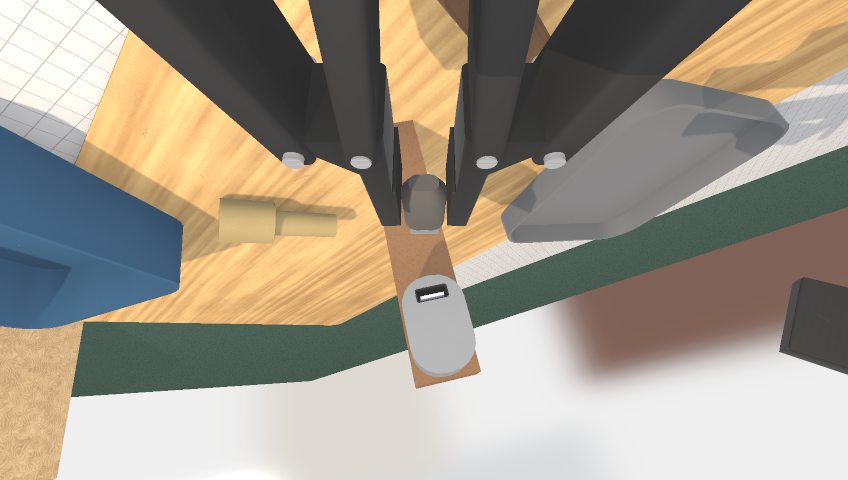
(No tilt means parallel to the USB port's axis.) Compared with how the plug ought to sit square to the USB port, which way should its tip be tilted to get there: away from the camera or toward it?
Toward it
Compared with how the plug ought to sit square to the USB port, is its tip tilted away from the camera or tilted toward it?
Away from the camera
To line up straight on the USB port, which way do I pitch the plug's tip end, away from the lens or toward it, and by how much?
Toward the lens, 7°
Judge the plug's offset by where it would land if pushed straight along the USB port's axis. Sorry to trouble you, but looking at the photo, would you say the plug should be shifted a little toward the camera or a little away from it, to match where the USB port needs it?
toward
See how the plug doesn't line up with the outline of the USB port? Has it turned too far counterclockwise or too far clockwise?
clockwise
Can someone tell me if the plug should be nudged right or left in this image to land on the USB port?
It should be nudged right.
